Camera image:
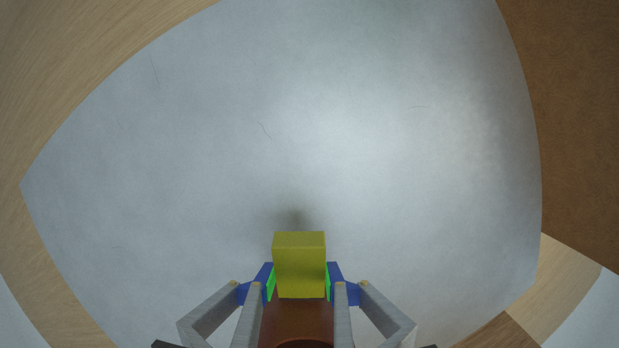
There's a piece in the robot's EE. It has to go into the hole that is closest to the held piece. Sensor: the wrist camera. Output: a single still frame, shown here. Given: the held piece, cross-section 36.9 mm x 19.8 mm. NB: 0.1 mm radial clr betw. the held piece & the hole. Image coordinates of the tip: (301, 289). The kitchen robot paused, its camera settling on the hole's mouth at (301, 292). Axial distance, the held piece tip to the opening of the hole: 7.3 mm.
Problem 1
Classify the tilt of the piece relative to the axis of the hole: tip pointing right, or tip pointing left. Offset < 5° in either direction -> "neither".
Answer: neither
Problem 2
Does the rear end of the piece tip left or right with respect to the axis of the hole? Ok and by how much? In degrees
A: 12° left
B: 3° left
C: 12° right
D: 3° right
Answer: B
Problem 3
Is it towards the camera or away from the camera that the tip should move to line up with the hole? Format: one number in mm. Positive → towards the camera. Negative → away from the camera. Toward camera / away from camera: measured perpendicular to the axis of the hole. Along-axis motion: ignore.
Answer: -5
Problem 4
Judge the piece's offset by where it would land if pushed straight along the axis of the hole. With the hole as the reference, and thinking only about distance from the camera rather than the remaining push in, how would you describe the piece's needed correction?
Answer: Further from the camera
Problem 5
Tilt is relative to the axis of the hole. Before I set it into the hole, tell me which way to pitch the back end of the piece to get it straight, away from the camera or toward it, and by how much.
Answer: Away from the camera by 11°
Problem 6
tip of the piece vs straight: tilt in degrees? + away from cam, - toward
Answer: +11°
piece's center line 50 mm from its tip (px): (299, 245)
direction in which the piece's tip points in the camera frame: [0.02, 0.92, 0.38]
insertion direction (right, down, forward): [-0.04, 0.98, 0.20]
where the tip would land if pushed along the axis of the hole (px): (301, 296)
